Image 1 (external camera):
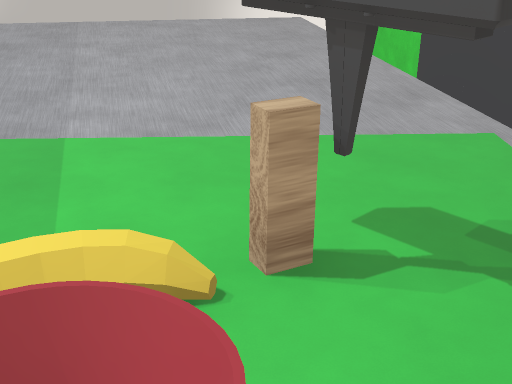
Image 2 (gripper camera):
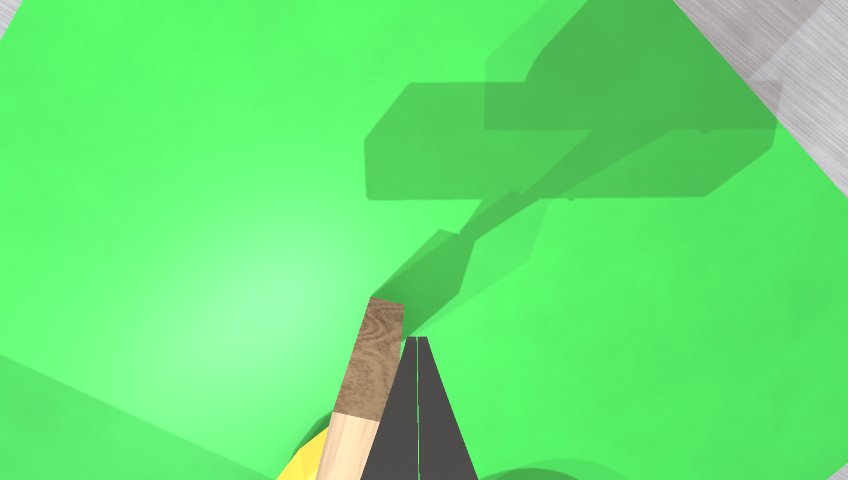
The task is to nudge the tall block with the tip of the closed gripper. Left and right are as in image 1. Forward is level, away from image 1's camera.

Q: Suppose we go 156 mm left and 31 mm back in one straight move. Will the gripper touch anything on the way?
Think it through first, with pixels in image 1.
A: Path of the gripper's tip: [342, 153] to [16, 172]
Height above the table: 62 mm to 62 mm
After 9 mm, a finger hits the tall block at [314, 102].
Answer: Yes.
